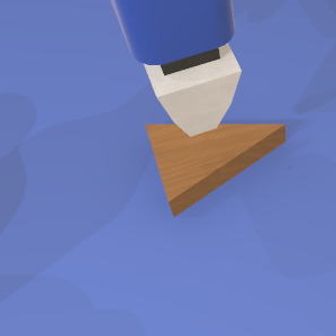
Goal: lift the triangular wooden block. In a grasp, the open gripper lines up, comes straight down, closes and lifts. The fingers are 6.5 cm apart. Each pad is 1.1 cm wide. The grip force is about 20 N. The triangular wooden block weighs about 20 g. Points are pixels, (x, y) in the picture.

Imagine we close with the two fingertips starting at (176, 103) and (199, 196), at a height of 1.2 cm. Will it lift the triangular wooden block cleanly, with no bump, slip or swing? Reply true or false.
true
